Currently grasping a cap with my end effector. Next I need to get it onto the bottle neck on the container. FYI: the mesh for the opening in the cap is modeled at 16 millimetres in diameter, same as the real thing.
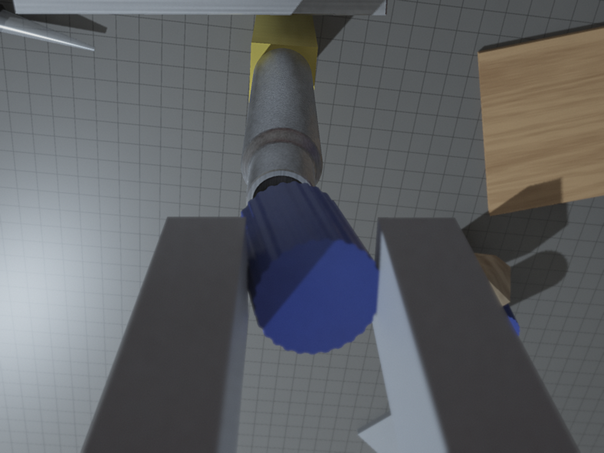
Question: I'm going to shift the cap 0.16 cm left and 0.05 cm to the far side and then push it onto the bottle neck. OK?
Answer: Not yet. Swing the cap's back end 10° left and 5° to the far side, pivoting on its leading end. Then make that move, and push it straight on.
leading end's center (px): (289, 232)
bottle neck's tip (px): (281, 201)
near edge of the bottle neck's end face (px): (281, 169)
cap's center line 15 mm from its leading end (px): (305, 267)
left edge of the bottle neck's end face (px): (245, 202)
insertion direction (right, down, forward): [-0.03, -0.49, 0.87]
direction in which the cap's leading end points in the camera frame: [-0.21, -0.41, 0.89]
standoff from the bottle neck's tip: 1.44 cm
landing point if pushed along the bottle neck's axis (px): (289, 199)
